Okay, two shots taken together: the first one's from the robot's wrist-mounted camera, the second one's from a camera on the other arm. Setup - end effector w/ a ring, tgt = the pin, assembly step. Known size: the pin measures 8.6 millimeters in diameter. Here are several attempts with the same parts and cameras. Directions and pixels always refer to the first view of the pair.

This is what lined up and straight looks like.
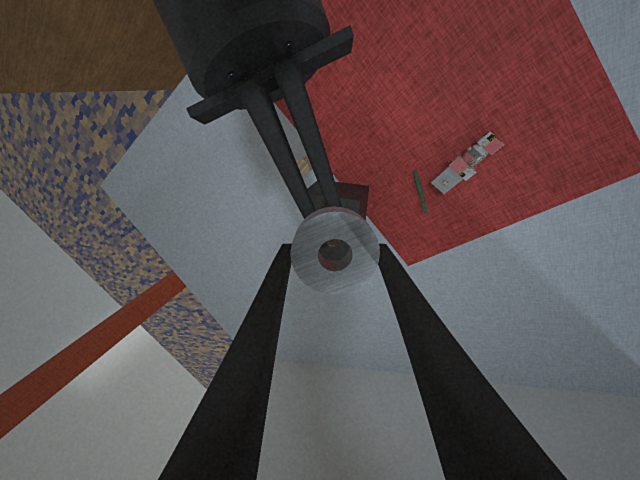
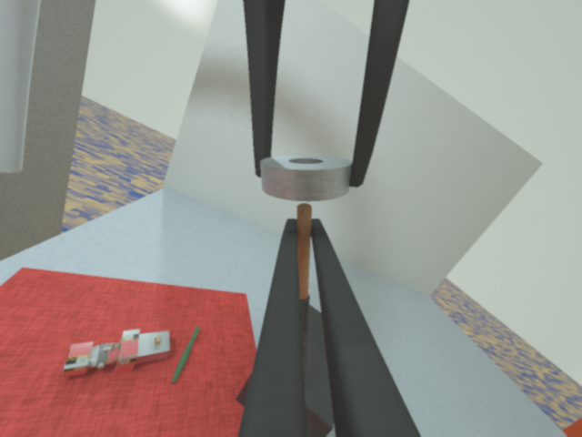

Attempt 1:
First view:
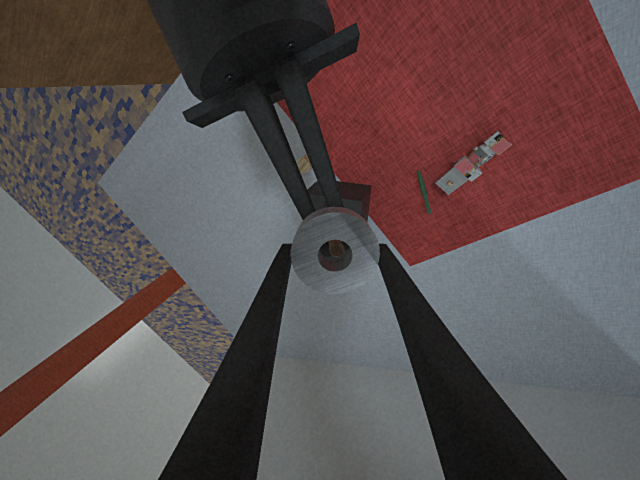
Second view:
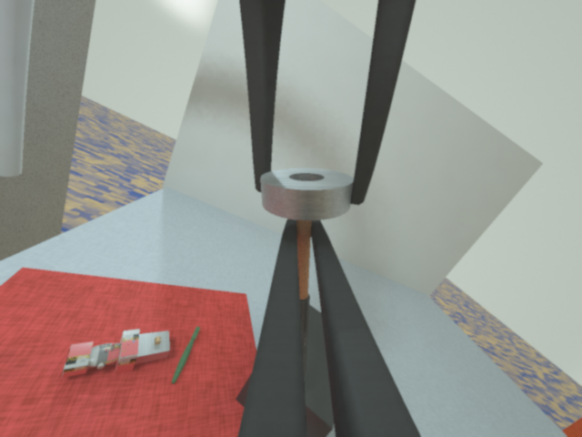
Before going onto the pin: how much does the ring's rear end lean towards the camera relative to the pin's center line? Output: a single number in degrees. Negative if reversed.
0

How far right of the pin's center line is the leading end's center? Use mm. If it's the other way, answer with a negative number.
-1
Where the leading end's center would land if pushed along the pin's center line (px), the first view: [333, 244]
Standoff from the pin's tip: 3 mm

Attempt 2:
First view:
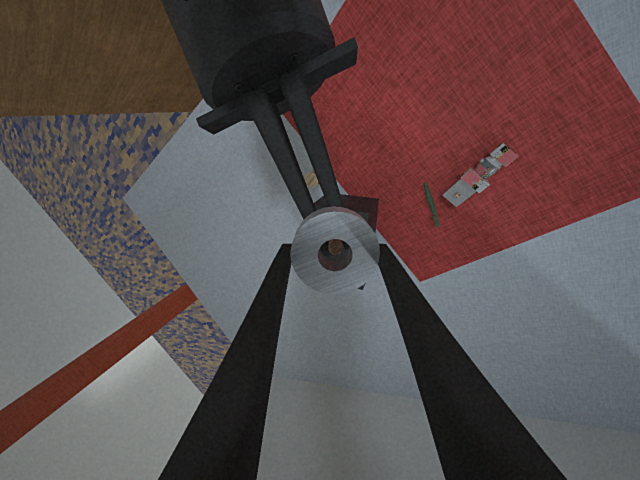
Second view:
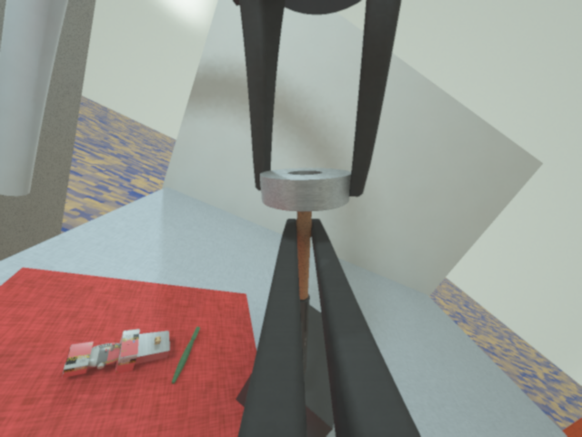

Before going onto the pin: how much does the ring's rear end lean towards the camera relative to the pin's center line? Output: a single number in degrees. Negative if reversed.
-4

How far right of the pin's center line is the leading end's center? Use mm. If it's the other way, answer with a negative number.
-1
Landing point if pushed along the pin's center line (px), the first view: [333, 244]
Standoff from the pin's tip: 5 mm

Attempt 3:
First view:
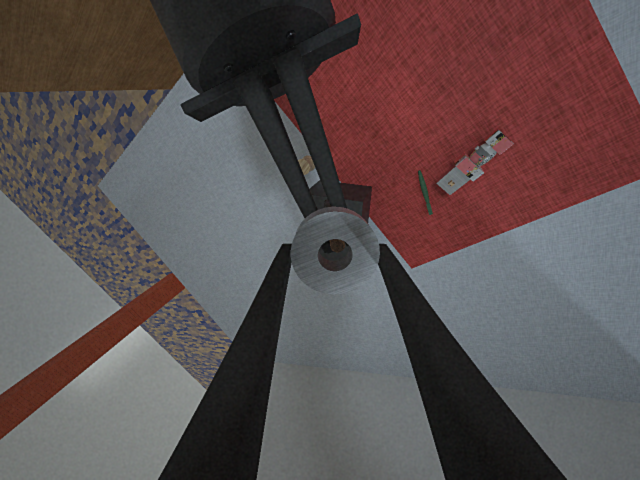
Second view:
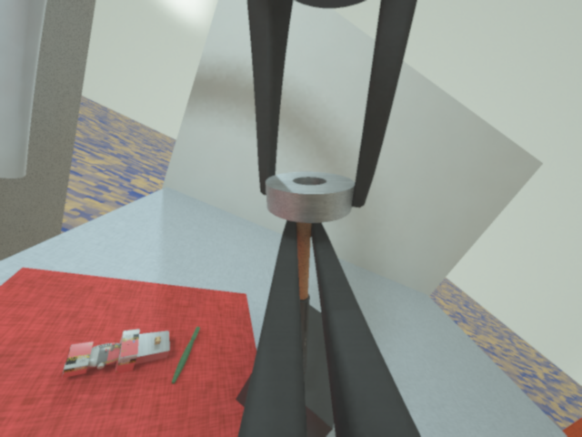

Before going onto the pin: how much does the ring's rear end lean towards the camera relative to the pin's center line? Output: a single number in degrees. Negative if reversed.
0

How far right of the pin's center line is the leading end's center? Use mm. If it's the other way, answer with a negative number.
-2
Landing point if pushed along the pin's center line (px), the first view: [333, 246]
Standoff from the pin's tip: 0 mm

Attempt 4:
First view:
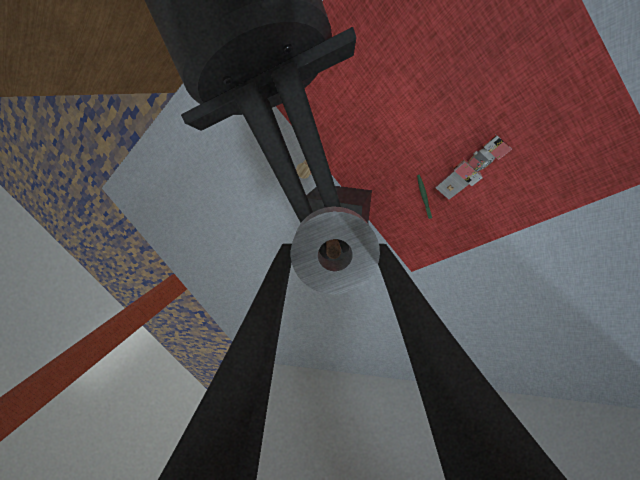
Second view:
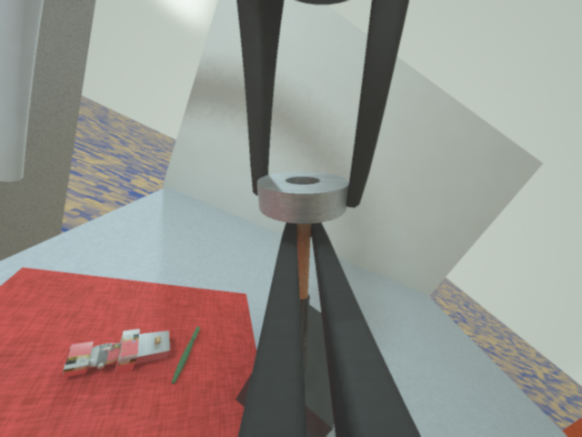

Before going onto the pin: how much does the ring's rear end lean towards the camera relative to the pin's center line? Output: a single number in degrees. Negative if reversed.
0
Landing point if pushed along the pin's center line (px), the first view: [333, 245]
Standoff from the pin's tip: 1 mm
